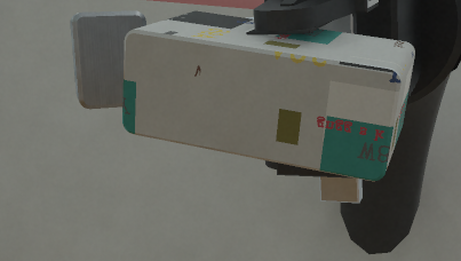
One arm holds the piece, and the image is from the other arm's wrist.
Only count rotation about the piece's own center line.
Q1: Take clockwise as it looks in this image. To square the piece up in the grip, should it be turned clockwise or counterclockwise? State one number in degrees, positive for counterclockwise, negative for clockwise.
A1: 10
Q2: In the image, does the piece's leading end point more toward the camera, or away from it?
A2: toward
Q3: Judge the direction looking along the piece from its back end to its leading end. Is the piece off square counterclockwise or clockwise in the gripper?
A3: counterclockwise
